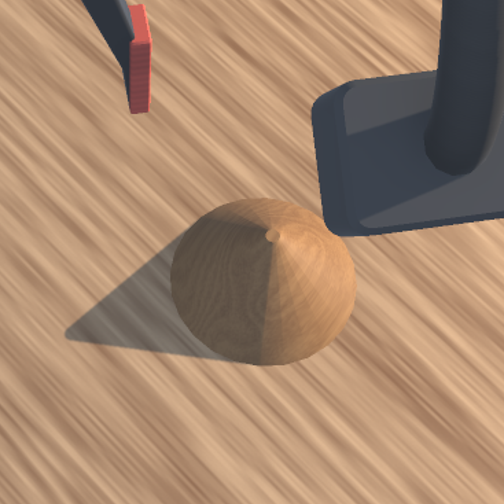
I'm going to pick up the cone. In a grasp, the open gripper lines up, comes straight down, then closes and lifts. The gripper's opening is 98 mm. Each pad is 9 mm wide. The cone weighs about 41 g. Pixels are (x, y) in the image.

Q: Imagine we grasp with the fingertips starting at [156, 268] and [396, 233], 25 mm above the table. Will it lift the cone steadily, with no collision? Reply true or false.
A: false
